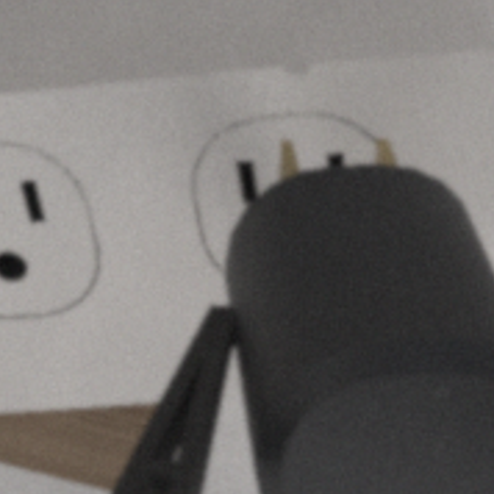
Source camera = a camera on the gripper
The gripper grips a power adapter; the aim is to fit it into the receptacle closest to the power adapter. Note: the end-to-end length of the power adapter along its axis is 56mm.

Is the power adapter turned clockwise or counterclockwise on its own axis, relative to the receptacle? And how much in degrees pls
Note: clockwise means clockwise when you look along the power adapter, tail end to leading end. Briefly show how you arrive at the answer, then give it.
Across its leading end, its midline runs from [278, 195] to [383, 192]
Matched to the receptacle, that would run from [278, 202] to [383, 184]
So it's rolled about 9° clockwise
Final answer: 9 deg clockwise
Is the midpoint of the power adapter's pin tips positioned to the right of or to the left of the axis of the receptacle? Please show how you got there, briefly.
Leading end at [330, 193], receptacle at [296, 209]
Gap along the axis ≈ 9.4 mm
Pushed straight in, it lands at [332, 156]
Its miss has a component of 32.4 px right
Scale that way ≈ 7.07 px/mm
Offset = 32.4 / 7.07 = 4.6 mm
Final answer: Right
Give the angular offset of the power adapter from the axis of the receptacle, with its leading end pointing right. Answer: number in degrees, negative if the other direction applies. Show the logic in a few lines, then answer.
Leading end at [330, 193]
50 mm back along its center line: [400, 430]
If it were straight, that would be at [323, 455]
The difference has a component of 75.4 px right
At about 9.63 px/mm, that's 75.4 / 9.63 = 7.8 mm
Its tail end leans asin(7.8 / 50) = 9° that way, so its leading end points left
Final answer: -9
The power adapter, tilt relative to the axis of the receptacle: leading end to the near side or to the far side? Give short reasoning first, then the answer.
Leading end at [330, 193]
50 mm back along its center line: [400, 430]
If it were straight, that would be at [323, 455]
The difference has a component of 23.3 px to the near side
At about 6.99 px/mm, that's 23.3 / 6.99 = 3.3 mm
Its tail end leans asin(3.3 / 50) = 4° that way, so its leading end points to the far side
Final answer: Far side
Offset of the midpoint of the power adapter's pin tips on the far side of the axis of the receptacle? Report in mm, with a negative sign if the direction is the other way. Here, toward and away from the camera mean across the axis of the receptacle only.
-9.0
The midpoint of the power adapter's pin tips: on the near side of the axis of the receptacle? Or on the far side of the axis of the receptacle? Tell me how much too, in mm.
9.0 mm to the near side
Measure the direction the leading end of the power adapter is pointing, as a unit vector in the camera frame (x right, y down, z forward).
[-0.23, -0.53, 0.81]
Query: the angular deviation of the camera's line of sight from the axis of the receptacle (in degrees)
34
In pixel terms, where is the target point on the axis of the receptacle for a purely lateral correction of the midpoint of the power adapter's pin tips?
[294, 247]
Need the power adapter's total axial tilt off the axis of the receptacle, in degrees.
10
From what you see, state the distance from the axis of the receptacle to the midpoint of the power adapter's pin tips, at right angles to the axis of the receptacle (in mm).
10.1
